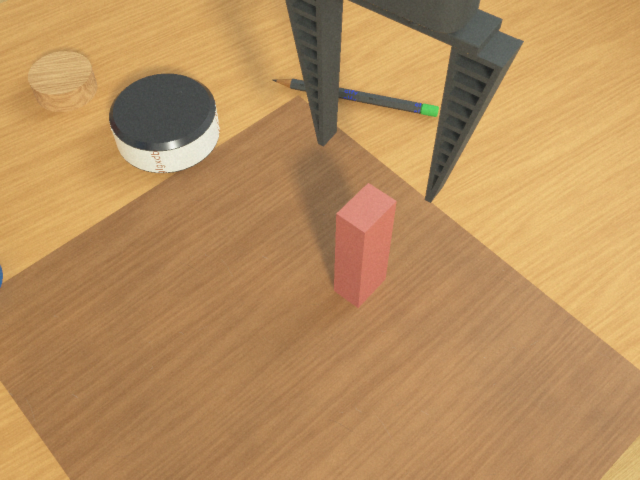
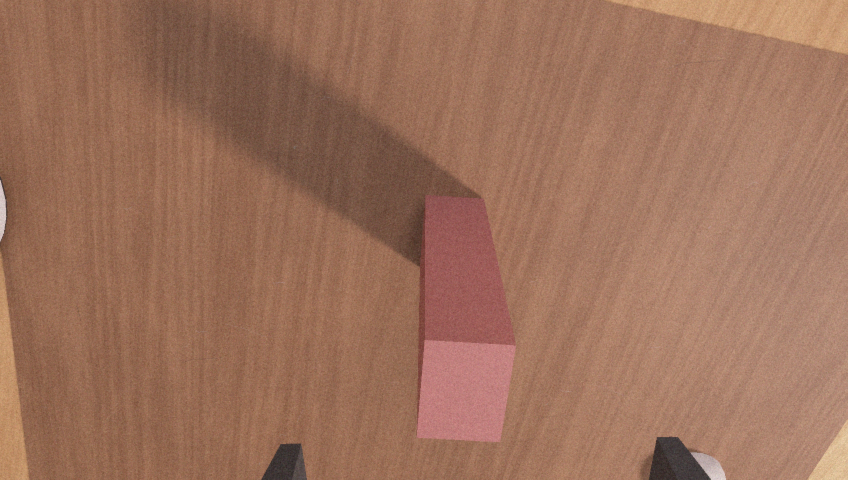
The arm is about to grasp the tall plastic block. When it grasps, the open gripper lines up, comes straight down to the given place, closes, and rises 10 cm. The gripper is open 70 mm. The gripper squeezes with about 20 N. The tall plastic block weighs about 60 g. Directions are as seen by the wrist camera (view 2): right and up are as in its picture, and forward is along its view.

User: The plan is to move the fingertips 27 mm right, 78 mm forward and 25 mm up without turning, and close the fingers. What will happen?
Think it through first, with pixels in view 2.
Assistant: Open fingertips: (432, 305) and (645, 300)
Their height above the table: 45 mm
Way in: a finger hits the tall plastic block at (434, 384).
Answer: A finger hits the tall plastic block on the way in.

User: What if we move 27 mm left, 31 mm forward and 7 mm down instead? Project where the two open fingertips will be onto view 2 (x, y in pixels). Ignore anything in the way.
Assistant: (221, 449) and (497, 444)

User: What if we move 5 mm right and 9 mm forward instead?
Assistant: (334, 453) and (657, 447)

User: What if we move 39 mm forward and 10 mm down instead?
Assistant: (335, 452) and (598, 447)

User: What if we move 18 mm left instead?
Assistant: (219, 469) and (564, 463)
